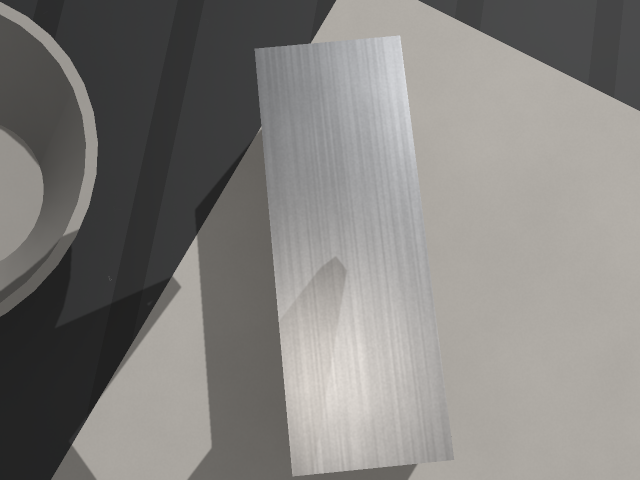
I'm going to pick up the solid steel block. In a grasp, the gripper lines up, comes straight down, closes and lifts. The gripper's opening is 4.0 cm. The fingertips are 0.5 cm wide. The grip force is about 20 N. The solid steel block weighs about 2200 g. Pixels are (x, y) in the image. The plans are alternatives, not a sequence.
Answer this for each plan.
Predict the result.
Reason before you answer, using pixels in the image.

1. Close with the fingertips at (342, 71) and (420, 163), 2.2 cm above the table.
Way in: clear.
The fingers overlap it by 3.7 cm from their tips.
They meet a corner or a slope.
That's too steep for friction to hold.
Answer: It slips out as the fingers close.

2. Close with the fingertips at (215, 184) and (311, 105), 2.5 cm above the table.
Way in: a finger hits the solid steel block at (317, 44).
Answer: A finger hits the solid steel block on the way in.
